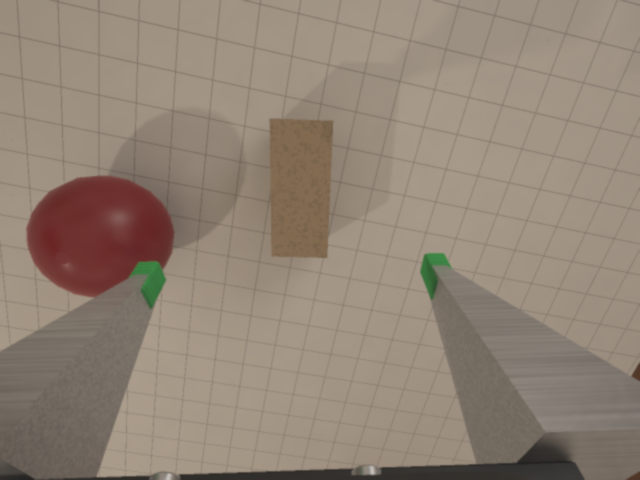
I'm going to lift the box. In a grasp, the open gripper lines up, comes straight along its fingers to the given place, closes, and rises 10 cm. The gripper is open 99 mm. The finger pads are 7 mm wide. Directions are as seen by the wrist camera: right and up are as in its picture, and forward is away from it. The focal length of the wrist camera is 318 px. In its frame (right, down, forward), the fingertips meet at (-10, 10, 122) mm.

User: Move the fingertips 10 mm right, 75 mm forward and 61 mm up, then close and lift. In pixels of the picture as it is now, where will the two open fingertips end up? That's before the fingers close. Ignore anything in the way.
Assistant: (240, 161) and (399, 156)

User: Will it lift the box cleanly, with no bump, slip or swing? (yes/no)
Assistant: yes

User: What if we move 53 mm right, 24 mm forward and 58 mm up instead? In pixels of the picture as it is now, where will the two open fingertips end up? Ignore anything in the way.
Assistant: (305, 139) and (520, 133)

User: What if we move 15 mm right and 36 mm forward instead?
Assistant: (228, 263) and (427, 257)
